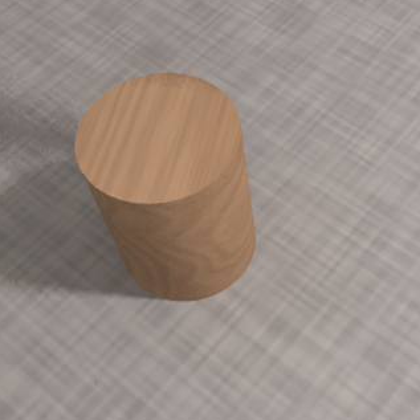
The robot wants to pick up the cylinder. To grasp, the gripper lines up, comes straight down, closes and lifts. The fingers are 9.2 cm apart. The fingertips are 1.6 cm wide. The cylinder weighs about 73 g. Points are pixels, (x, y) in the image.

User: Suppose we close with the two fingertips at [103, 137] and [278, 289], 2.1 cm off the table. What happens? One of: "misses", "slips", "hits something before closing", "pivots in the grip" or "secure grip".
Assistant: secure grip
